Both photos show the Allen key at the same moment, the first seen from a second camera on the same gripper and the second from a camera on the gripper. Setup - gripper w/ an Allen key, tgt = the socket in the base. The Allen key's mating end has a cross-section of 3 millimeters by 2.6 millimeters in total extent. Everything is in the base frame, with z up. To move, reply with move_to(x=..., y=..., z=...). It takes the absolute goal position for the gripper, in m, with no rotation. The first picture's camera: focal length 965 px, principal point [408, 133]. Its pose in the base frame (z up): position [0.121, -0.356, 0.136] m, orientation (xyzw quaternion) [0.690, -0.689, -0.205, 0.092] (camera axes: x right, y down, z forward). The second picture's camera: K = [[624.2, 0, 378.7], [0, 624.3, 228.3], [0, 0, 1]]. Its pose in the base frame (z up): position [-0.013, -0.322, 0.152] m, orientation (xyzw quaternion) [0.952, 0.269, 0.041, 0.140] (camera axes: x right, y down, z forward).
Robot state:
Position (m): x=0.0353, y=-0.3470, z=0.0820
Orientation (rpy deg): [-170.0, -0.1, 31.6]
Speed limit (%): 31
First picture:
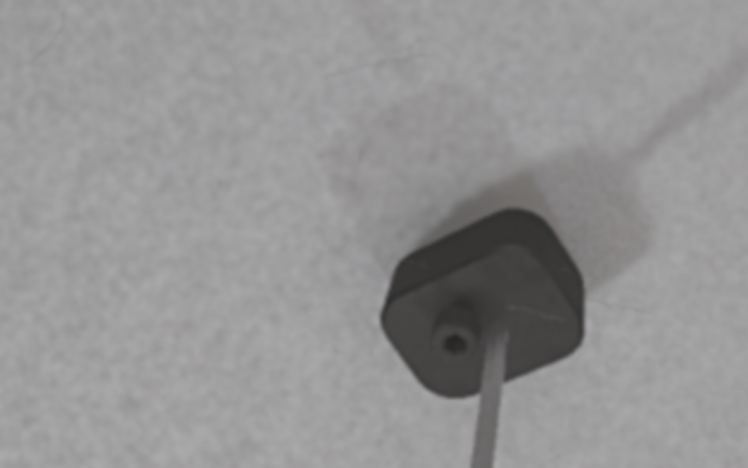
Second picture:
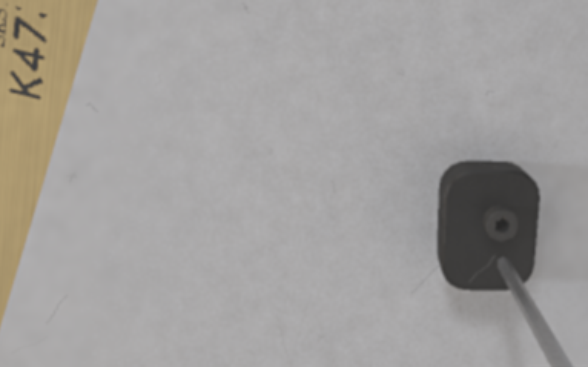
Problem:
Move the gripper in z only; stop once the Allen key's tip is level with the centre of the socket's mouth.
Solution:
move_to(x=0.0353, y=-0.3470, z=0.0806)
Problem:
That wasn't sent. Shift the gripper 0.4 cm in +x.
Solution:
move_to(x=0.0393, y=-0.3470, z=0.0820)
